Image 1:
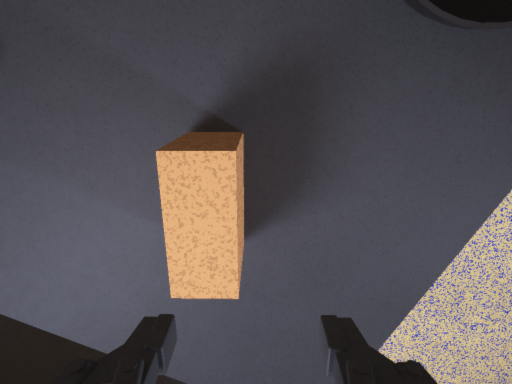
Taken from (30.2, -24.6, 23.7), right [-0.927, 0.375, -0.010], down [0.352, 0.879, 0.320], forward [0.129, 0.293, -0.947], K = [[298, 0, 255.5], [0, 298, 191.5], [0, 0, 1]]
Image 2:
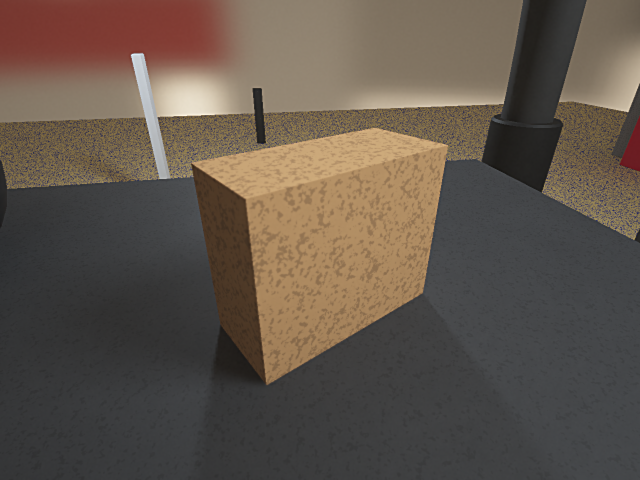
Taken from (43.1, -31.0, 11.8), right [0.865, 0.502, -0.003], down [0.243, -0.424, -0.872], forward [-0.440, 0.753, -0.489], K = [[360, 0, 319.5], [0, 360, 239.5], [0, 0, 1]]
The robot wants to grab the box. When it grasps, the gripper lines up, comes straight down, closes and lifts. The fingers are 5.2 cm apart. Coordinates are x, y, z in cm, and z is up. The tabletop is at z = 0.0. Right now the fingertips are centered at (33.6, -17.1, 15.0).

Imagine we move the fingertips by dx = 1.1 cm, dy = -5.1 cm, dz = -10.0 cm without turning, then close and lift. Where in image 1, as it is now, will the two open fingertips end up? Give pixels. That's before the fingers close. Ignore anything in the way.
(167, 155) and (248, 155)

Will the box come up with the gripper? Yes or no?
Yes
